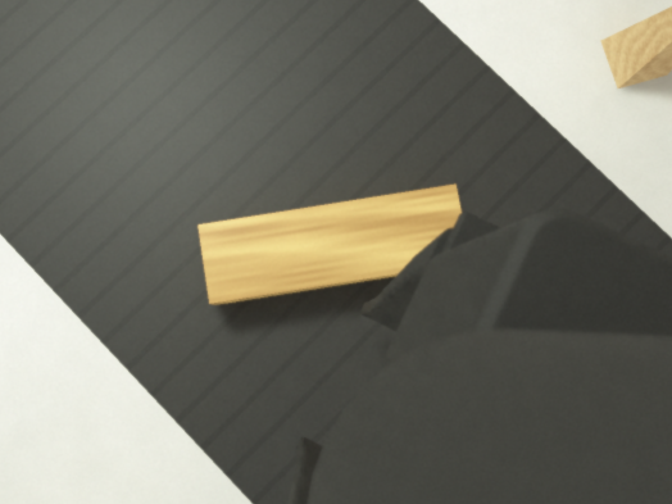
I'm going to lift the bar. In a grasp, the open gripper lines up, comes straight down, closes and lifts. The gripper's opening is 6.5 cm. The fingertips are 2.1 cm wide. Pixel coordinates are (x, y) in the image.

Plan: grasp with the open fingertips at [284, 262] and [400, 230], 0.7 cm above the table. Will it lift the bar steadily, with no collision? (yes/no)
no
